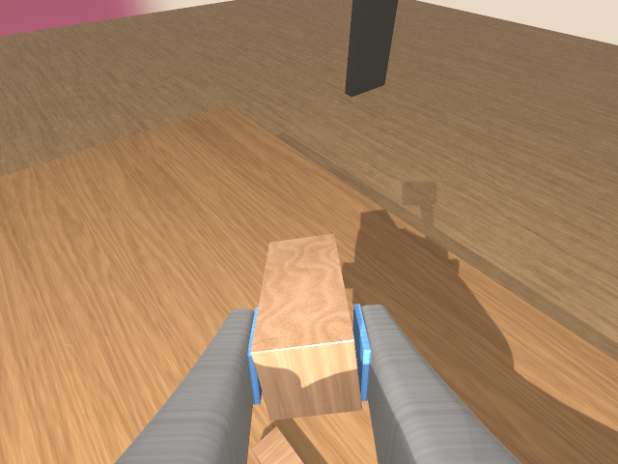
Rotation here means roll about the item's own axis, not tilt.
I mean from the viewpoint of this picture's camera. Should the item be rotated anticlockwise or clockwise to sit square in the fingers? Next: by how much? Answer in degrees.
7° clockwise
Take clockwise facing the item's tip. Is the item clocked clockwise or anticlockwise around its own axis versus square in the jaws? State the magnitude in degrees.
7° clockwise
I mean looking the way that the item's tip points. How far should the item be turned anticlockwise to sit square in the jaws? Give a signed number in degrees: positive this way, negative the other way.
-7
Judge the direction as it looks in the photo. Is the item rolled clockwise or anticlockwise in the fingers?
anticlockwise
